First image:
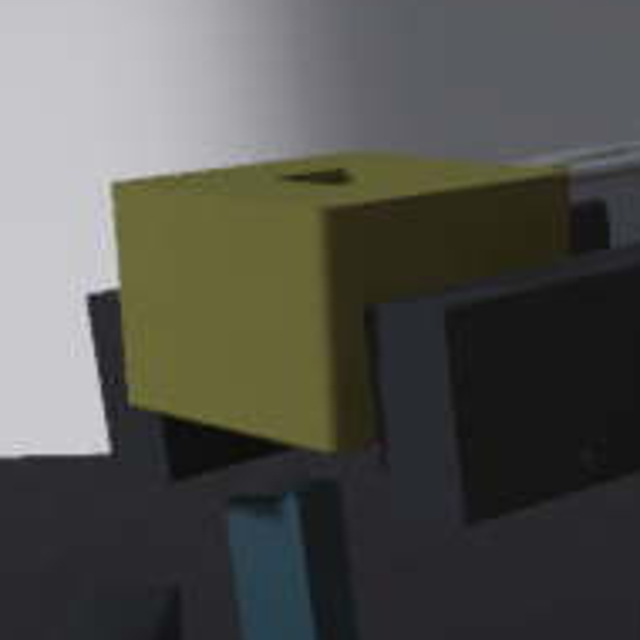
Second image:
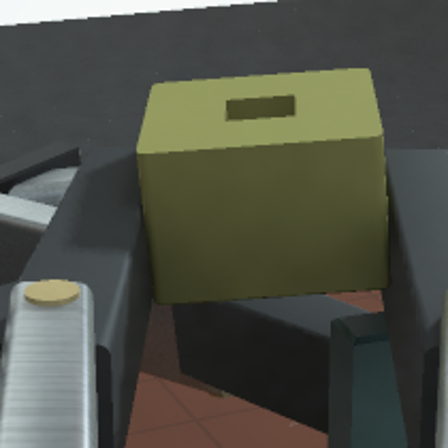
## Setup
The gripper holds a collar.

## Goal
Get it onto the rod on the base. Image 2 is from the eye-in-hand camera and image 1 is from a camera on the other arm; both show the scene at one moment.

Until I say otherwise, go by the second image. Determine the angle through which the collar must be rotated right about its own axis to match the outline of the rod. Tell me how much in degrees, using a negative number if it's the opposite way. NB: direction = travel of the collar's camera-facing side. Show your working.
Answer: Across its bottom, its midline runs from (160, 260) to (384, 244)
Matched to the rod, that would run from (164, 275) to (375, 231)
So it's rolled about 19° left
Final answer: 19
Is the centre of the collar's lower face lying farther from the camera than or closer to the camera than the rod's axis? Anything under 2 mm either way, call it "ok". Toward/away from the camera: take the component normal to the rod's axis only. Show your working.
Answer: The second image: bottom at (272, 252), rod at (370, 323)
The first image: bottom at (349, 400), rod at (281, 486)
Let g be the gap along the axis, d the offset away from the second image's camera, and s the offset to the right in the second image
s ≈ -11.1 mm
In the second image it looks 7.4 mm out along the axis: 0.92 g + 0.4 d + 0.01 s = 7.4
In the first image it looks 6.0 mm across the axis (right is positive): -0.81 d - 0.59 s = 6.0
Solving: g = 7.9 mm, d = 0.7 mm
Final answer: ok
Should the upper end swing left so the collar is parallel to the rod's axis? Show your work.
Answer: Bottom at (272, 252)
10 mm back along its center line: (265, 167)
If it were straight, that would be at (272, 166)
The difference has a component of 7.7 px left
At about 9.27 px/mm, that's 7.7 / 9.27 = 0.8 mm
Its upper end leans asin(0.8 / 10) = 5° that way, so its bottom points right
Final answer: no
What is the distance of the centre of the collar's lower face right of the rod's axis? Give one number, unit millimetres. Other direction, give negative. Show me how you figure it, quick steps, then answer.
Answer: Bottom at (272, 252), rod at (370, 323)
Gap along the axis ≈ 8.0 mm
Pushed straight on, it lands at (271, 319)
Its miss has a component of 99.2 px left
Scale that way ≈ 8.96 px/mm
Offset = 99.2 / 8.96 = 11.1 mm
Final answer: -11.1
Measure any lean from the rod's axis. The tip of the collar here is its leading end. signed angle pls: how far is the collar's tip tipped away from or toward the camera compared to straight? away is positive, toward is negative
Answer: +2°
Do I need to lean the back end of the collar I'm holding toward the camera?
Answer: No.
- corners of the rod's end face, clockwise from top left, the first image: (234, 494), (270, 477), (328, 478), (293, 495)
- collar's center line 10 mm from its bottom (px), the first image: (343, 268)
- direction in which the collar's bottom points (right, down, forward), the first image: [0.03, 0.93, 0.37]
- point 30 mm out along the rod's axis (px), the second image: (379, 60)
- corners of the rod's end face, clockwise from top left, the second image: (337, 317), (384, 311), (404, 330), (357, 336)
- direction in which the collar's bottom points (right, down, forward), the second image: [0.08, 0.92, 0.38]
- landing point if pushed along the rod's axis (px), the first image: (361, 502)
